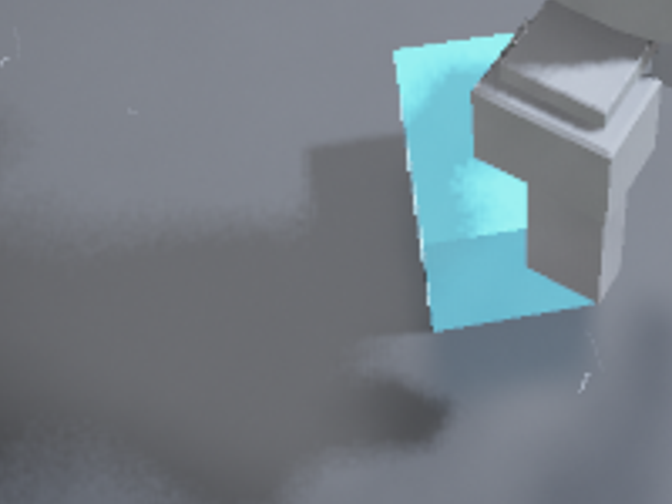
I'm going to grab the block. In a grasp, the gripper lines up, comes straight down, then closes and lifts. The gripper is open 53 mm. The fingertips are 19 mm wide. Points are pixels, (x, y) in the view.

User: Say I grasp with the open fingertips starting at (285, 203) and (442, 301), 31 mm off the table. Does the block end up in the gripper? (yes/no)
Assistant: no
